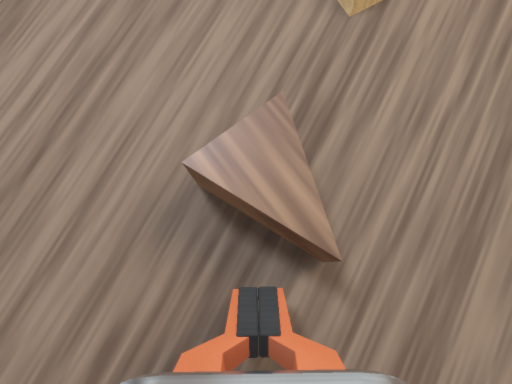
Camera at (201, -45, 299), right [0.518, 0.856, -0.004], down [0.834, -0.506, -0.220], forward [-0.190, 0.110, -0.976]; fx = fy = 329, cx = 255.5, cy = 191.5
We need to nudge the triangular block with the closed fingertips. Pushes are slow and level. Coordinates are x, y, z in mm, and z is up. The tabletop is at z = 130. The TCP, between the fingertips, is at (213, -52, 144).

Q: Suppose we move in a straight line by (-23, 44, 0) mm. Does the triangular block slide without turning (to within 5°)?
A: No

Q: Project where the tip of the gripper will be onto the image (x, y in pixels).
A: (311, 204)

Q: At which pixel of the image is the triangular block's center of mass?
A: (266, 179)

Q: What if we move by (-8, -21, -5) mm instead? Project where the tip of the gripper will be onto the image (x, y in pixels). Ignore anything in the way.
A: (210, 305)

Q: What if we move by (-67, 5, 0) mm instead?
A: (195, 169)
